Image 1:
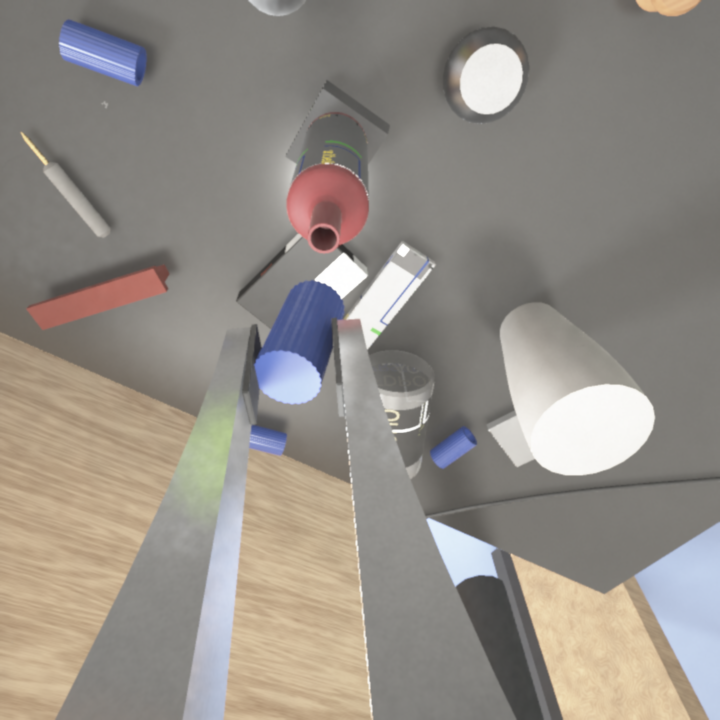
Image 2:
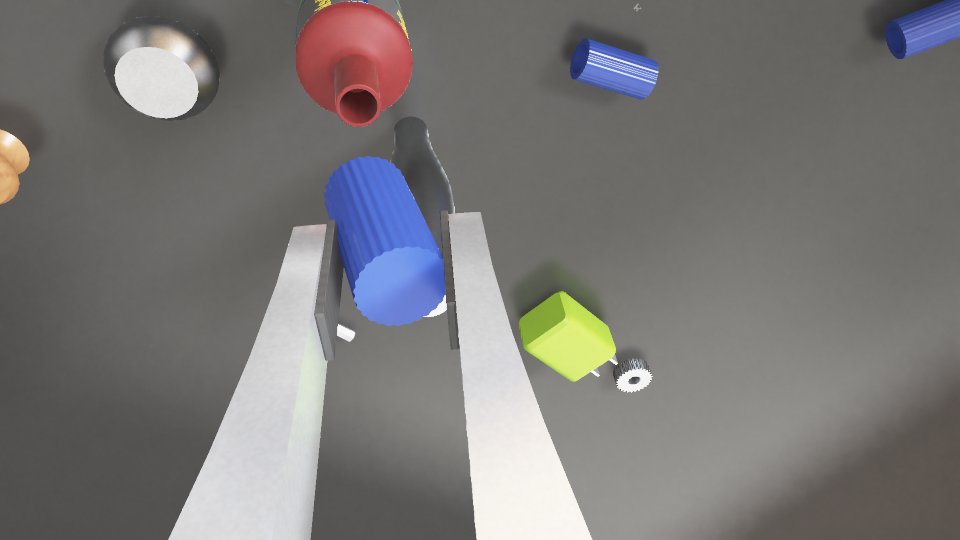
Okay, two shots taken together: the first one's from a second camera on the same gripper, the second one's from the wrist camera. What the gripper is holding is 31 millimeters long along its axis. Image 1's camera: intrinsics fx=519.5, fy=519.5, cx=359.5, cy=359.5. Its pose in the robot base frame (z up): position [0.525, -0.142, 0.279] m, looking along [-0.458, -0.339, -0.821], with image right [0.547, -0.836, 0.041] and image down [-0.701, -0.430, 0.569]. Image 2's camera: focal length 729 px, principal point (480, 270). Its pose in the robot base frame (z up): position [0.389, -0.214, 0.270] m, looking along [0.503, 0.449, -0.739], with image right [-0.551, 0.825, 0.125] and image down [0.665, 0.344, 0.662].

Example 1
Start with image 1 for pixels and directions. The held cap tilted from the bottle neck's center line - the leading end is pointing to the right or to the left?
Right
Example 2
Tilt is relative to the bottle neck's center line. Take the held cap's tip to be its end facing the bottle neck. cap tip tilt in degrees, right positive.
8
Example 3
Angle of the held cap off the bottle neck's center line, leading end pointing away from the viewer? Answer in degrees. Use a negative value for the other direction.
-2
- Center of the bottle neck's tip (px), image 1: (323, 238)
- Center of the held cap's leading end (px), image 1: (315, 305)
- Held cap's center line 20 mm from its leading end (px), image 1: (298, 350)
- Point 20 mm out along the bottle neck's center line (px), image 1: (319, 267)
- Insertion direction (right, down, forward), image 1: [0.00, -0.62, 0.78]
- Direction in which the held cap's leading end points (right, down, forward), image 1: [0.15, -0.62, 0.77]
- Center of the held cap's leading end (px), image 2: (365, 193)
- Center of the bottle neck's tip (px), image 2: (358, 106)
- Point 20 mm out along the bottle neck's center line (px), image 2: (362, 146)
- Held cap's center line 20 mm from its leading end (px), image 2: (388, 250)
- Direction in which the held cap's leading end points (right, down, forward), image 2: [-0.31, -0.58, 0.75]
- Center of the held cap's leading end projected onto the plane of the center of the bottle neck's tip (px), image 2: (357, 104)
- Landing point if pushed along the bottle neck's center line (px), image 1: (324, 240)
